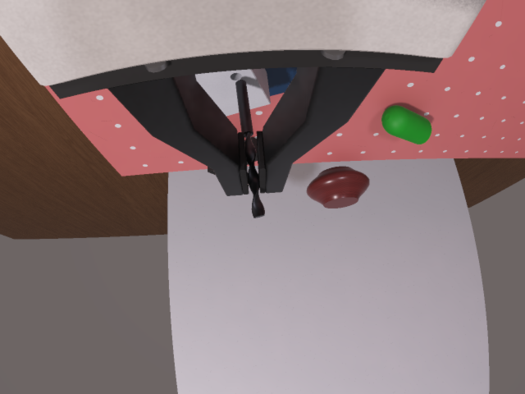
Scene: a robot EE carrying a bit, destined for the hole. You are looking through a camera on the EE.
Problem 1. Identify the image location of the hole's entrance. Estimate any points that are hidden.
(236, 76)

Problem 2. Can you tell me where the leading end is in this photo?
(240, 82)

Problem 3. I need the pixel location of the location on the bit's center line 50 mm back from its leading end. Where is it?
(252, 172)

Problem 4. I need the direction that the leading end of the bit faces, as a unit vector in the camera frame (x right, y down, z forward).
[-0.14, -0.95, 0.28]

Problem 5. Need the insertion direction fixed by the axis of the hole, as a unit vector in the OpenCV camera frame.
[-0.09, -0.94, 0.32]

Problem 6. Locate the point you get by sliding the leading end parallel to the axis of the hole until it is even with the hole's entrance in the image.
(240, 78)

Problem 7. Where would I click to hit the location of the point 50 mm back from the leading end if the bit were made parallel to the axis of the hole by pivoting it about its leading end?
(246, 171)

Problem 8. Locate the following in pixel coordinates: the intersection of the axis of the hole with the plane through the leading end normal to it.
(236, 81)

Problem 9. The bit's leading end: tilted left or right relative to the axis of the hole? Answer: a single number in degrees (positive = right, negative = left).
-3

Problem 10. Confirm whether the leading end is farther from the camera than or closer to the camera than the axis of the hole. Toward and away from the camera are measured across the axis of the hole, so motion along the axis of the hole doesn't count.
farther

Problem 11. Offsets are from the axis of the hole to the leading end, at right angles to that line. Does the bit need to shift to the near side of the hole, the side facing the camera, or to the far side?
near

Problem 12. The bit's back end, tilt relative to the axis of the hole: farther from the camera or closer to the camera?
farther

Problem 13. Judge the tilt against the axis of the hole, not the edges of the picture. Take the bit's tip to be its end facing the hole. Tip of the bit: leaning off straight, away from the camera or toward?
Toward

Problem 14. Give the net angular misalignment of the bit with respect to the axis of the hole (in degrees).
4°
